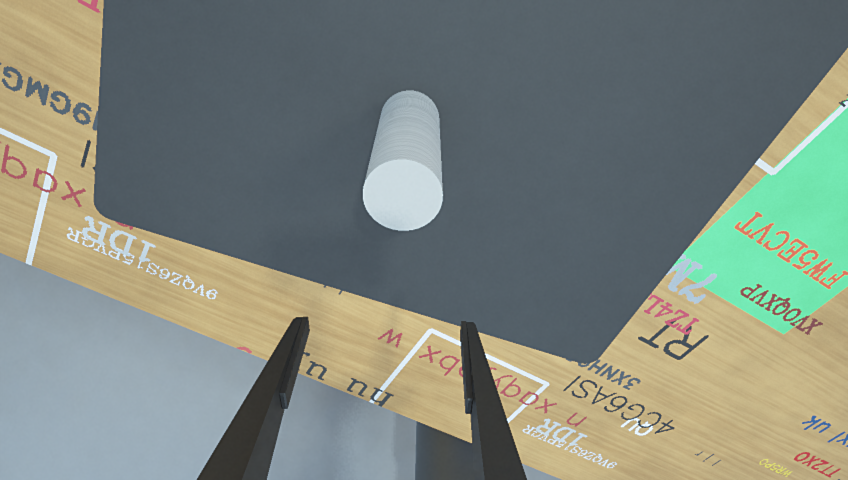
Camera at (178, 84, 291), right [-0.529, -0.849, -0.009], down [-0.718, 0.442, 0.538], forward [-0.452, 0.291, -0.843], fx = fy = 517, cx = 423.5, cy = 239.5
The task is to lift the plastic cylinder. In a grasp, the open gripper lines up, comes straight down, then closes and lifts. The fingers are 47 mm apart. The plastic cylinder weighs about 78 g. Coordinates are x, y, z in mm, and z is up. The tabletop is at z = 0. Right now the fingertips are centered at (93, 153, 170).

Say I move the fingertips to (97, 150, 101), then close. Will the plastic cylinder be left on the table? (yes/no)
yes

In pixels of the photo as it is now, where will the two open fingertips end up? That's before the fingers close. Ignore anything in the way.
(341, 202) and (454, 205)

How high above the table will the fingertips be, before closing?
101 mm

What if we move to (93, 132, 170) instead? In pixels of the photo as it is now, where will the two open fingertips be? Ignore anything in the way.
(365, 294) and (522, 299)

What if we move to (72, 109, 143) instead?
(462, 259) and (597, 263)

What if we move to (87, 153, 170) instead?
(320, 334) and (468, 338)

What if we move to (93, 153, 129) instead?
(330, 251) and (454, 254)
